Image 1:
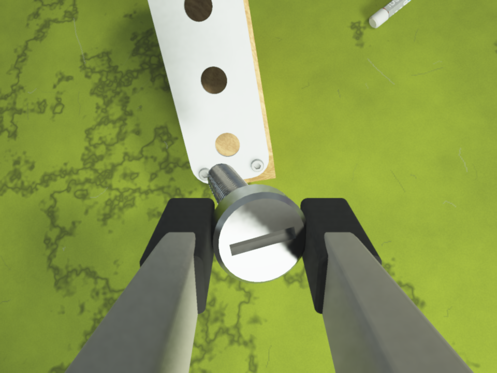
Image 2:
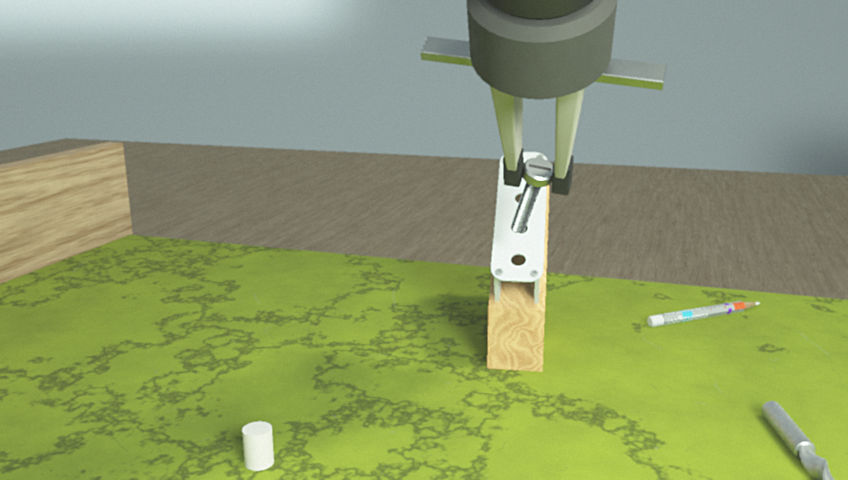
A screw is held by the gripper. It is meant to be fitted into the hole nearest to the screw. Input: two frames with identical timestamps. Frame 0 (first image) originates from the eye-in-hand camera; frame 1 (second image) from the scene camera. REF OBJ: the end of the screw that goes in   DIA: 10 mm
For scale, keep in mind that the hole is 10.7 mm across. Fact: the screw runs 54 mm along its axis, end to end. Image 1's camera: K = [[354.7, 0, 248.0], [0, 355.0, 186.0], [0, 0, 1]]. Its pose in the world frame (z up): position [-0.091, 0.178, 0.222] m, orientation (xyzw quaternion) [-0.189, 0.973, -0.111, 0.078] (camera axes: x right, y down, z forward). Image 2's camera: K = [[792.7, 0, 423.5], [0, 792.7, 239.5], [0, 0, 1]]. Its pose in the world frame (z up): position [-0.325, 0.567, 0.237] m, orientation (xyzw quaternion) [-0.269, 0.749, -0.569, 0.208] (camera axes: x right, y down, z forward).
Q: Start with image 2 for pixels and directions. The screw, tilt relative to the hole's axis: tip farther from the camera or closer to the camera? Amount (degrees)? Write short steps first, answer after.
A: If it were straight, the screw would be seen about 38° from end-on
It's seen about 44° from end-on
Its tail end leans 44 - 38 = 6° farther from the camera, so its tip points closer to the camera
So: 6° closer
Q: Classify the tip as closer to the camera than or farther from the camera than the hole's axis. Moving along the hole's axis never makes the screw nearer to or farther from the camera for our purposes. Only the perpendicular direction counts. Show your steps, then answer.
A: Image 2: tip at (517, 228), hole at (518, 259)
Image 1: tip at (221, 177), hole at (227, 144)
Let g be the gap along the axis, d the offset away from image 2's camera, and s the offset to the right in image 2
s ≈ -0.2 mm
In image 2 it looks 19.8 mm out along the axis: 0.58 g + 0.82 d = 19.8
In image 1 it looks 10.9 mm out along the axis: 0.29 g - 0.87 d - 0.41 s = 10.9
Solving: g = 35.2 mm, d = -0.7 mm
So: closer
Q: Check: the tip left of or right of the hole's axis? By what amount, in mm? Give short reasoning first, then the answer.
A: Tip at (517, 228), hole at (518, 259)
Gap along the axis ≈ 35.2 mm
Pushed straight in, it lands at (518, 260)
Its miss has a component of 0.2 px left
Scale that way ≈ 1.5 px/mm
Offset = 0.2 / 1.5 = 0.1 mm
So: 0.1 mm left
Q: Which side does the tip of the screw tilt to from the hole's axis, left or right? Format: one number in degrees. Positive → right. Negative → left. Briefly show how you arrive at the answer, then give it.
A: Tip at (517, 228)
50 mm back along its center line: (538, 172)
If it were straight, that would be at (517, 176)
The difference has a component of 21.2 px right
At about 1.72 px/mm, that's 21.2 / 1.72 = 12.3 mm
Its tail end leans asin(12.3 / 50) = 14° that way, so its tip points left
So: -14
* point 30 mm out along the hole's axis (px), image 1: (222, 169)
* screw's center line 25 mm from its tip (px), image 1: (235, 198)
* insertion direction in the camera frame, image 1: [0.00, -0.39, 0.92]
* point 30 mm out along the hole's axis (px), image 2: (518, 232)
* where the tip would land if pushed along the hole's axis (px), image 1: (227, 146)
